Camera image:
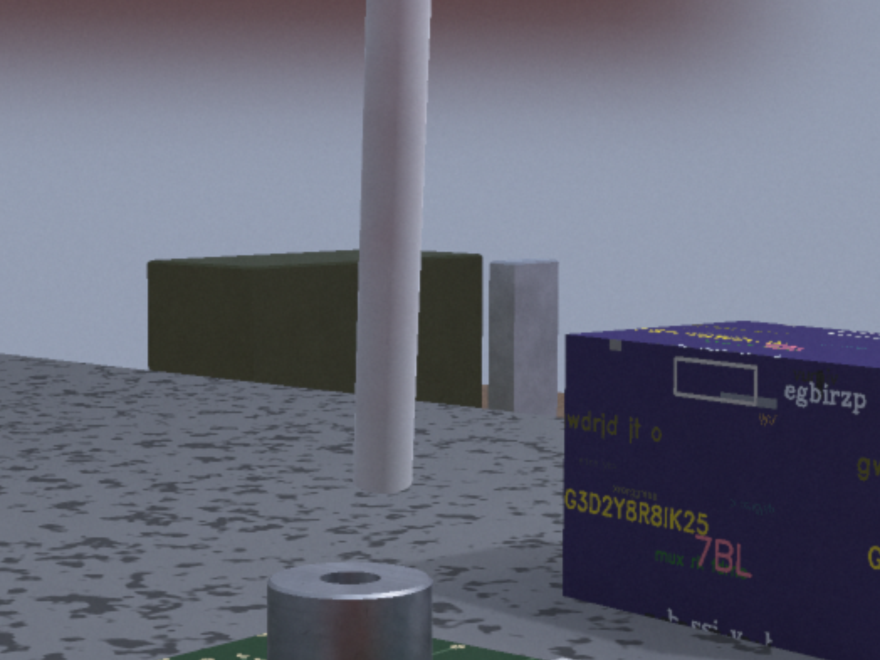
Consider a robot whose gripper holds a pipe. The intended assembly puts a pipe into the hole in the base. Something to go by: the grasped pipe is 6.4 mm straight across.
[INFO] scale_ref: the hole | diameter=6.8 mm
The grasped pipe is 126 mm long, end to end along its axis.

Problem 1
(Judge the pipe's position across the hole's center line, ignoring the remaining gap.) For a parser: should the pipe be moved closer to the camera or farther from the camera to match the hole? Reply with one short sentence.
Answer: It should be moved farther from the camera.
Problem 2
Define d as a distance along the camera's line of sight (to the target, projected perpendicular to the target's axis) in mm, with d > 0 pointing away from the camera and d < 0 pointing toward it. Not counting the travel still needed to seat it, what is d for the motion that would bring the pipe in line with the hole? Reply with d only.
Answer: 2
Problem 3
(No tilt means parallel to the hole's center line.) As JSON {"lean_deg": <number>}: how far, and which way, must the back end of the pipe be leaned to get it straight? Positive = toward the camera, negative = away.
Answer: {"lean_deg": -17}
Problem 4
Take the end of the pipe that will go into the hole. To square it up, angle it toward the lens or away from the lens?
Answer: Toward the lens
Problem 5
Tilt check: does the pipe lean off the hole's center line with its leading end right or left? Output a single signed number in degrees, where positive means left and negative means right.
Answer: 1
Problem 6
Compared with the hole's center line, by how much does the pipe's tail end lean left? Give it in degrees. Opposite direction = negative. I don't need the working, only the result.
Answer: -1
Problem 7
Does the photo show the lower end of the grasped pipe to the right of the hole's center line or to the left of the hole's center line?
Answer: right
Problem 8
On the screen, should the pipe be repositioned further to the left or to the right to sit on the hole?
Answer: It should be repositioned further to the left.
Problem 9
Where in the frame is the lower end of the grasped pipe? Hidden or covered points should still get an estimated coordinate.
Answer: (382, 480)
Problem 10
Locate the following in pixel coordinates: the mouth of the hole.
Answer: (350, 577)
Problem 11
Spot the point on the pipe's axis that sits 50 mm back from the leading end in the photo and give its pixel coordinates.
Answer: (397, 32)
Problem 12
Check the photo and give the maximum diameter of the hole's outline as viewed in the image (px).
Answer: 61 px
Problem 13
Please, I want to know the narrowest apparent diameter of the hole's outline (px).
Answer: 13 px
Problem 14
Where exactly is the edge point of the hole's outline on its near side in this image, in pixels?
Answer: (349, 584)
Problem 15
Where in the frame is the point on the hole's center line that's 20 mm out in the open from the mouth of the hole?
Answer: (350, 398)
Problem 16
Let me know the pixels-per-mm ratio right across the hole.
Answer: 9.0
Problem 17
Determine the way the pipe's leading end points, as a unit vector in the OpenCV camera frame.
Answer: [-0.05, 0.92, 0.39]
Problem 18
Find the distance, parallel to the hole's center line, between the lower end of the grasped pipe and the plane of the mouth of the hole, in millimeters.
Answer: 11 mm
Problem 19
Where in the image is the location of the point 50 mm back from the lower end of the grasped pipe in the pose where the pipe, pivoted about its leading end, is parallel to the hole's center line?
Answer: (383, 18)
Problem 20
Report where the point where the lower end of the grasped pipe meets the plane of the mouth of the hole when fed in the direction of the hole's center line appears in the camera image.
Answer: (382, 581)
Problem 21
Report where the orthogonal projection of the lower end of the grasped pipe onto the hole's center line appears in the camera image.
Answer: (350, 477)
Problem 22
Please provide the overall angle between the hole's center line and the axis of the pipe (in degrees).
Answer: 17 degrees
